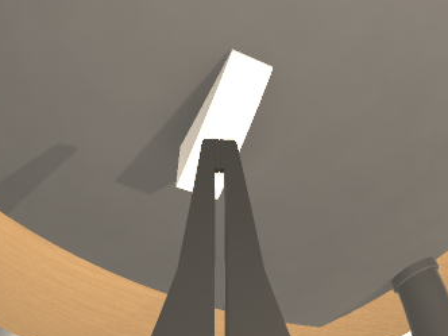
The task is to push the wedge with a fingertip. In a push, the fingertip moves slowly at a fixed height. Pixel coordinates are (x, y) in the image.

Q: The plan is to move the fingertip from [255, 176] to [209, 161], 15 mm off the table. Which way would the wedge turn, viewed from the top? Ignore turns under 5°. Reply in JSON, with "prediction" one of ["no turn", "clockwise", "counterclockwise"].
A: {"prediction": "clockwise"}
